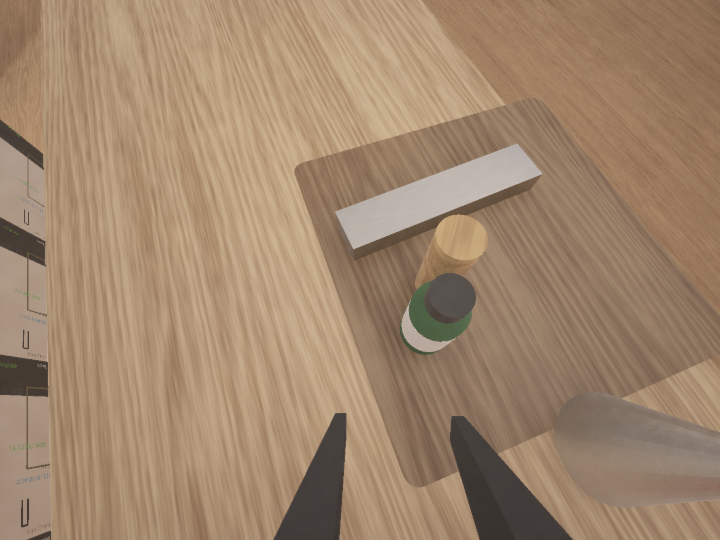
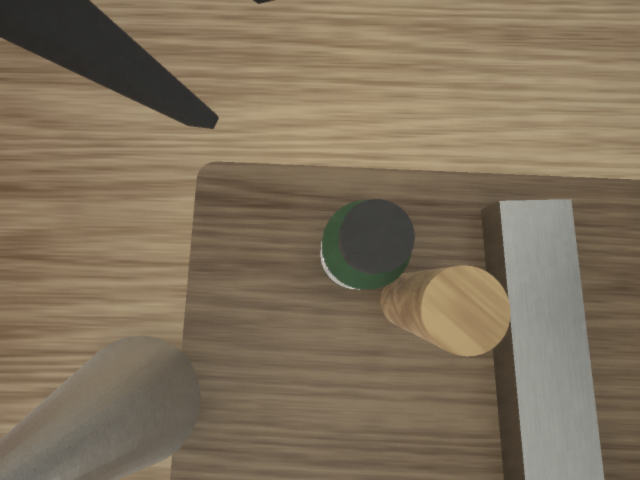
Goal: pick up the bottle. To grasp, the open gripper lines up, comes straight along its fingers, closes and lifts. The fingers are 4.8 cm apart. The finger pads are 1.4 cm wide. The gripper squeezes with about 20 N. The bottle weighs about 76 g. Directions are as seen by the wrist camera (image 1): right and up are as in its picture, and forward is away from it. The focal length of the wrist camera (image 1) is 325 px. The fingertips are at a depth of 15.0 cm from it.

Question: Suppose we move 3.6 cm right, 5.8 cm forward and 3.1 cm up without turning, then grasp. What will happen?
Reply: It slips out as the fingers close.

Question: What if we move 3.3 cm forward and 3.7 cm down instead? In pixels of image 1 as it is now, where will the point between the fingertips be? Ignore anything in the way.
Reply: (391, 463)

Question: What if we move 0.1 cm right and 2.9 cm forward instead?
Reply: (393, 400)
